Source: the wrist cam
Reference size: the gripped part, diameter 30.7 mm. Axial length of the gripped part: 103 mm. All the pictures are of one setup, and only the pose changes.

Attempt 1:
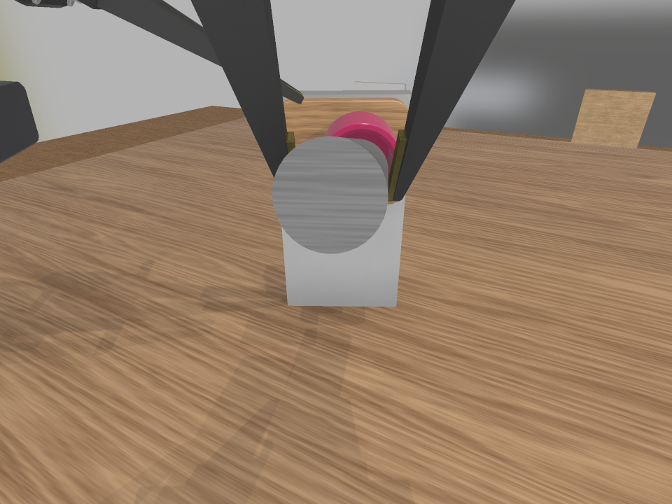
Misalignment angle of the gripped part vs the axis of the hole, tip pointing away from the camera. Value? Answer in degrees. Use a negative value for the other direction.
14
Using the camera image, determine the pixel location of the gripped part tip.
(357, 170)

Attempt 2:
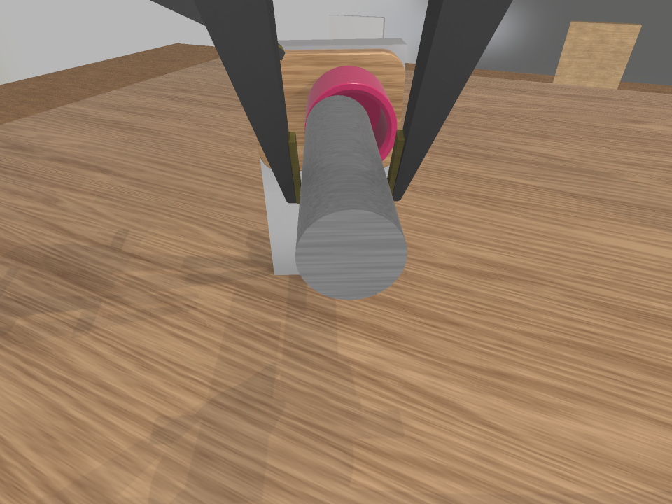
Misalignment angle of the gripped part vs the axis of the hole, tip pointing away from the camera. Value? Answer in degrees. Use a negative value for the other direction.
0
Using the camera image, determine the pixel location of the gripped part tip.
(338, 128)

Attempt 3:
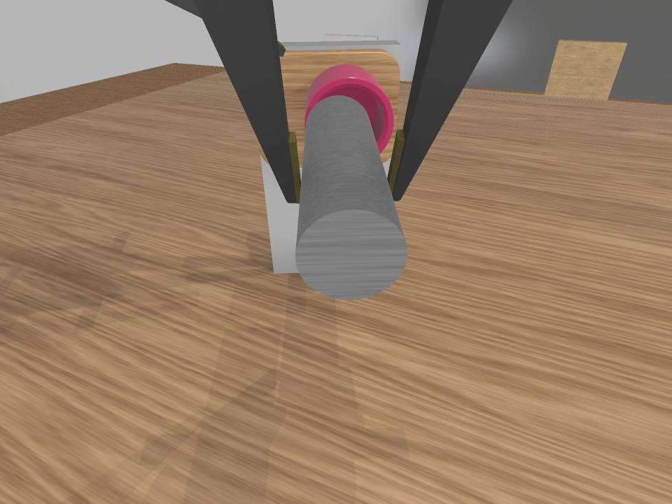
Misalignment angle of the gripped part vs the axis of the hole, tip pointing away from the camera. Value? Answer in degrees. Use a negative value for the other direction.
-2
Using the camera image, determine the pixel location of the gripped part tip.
(338, 128)

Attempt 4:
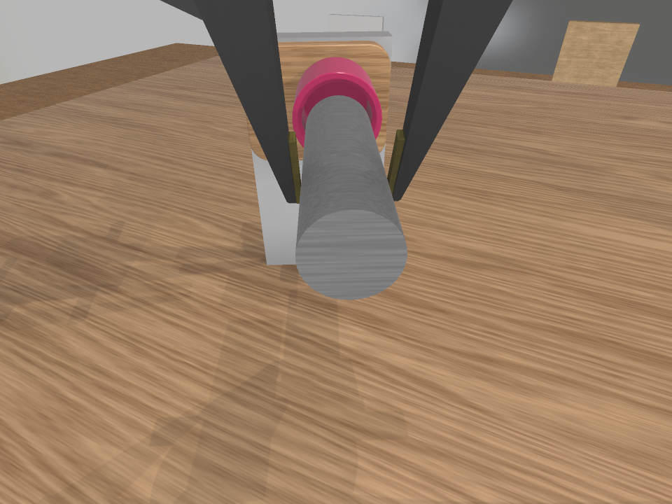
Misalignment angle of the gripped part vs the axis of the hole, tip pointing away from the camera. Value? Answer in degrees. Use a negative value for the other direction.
0
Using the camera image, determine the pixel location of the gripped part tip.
(338, 128)

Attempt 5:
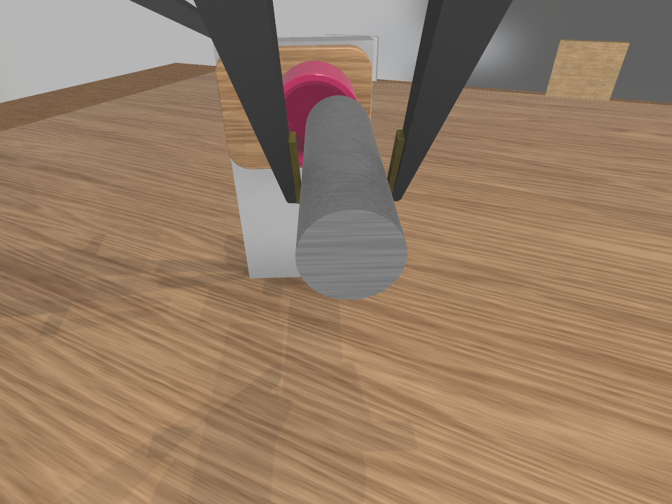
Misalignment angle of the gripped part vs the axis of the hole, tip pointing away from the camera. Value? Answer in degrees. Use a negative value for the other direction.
-2
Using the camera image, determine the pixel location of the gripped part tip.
(338, 128)

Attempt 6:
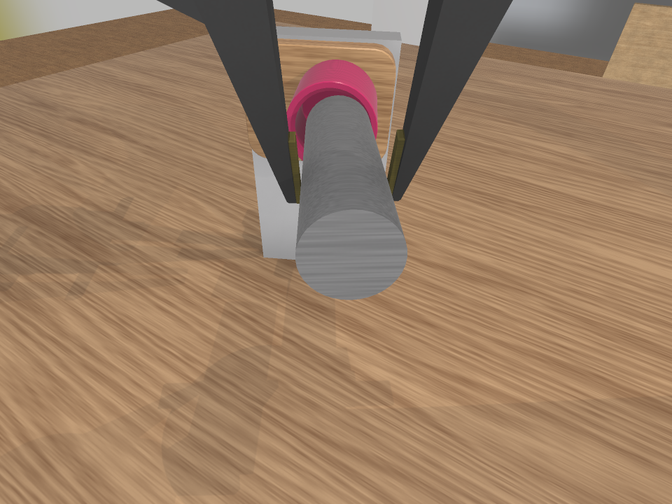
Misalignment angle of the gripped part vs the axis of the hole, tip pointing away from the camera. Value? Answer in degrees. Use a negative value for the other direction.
5
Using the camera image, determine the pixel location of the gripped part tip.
(338, 128)

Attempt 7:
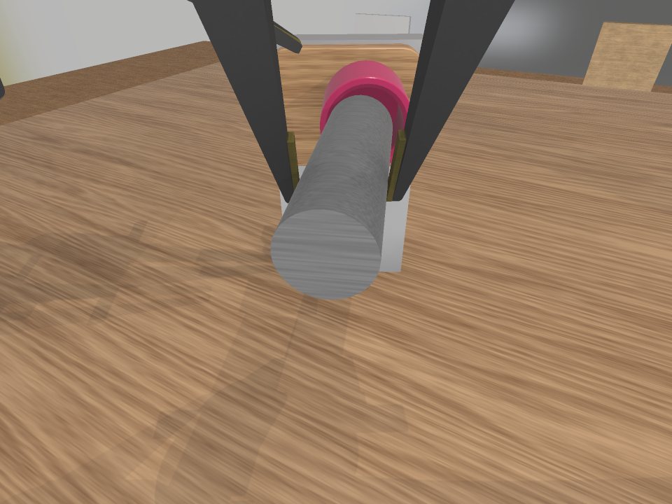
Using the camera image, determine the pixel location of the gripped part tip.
(359, 128)

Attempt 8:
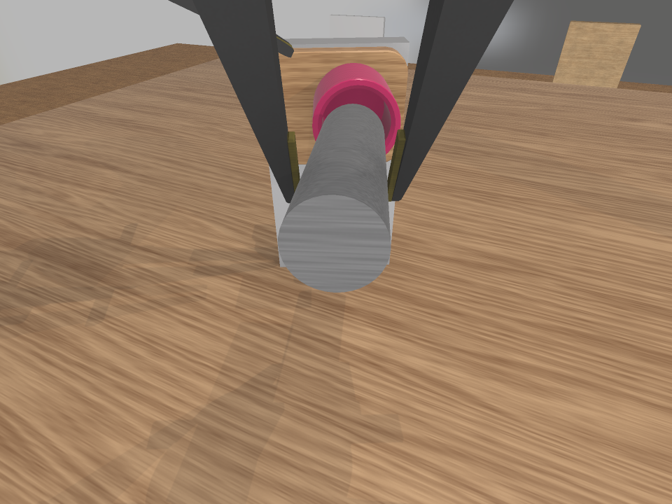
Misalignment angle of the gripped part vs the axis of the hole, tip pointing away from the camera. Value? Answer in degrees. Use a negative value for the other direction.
5
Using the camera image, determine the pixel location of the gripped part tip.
(352, 137)
